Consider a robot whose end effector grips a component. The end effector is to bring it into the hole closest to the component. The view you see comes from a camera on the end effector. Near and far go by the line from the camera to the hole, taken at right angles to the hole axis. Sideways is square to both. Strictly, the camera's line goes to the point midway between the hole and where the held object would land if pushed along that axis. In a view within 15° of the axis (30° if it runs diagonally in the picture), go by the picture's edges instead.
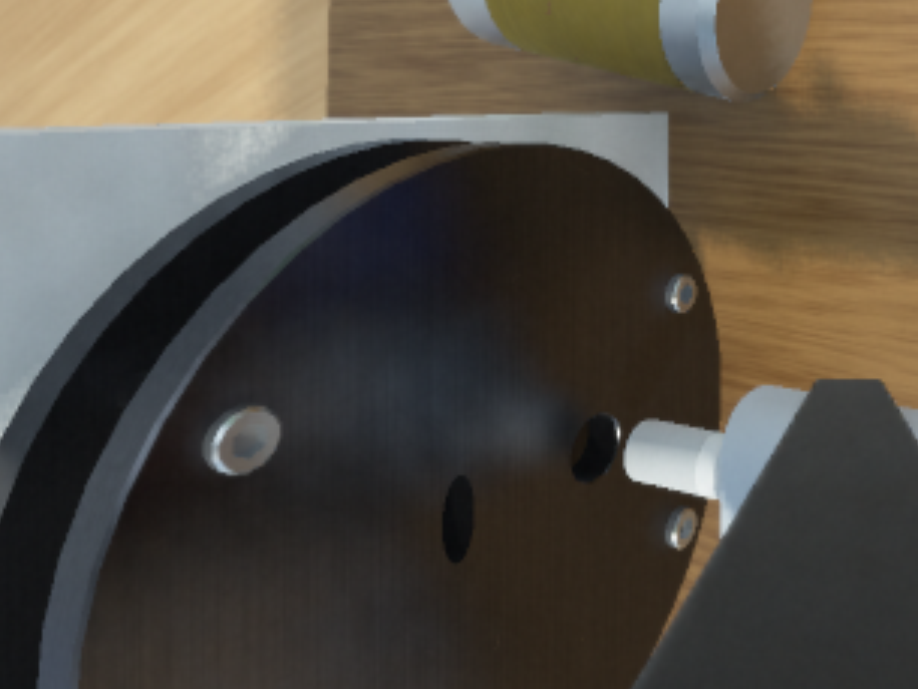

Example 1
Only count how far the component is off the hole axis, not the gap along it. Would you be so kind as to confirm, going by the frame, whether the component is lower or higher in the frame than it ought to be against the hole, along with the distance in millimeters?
Higher, 1.4 mm
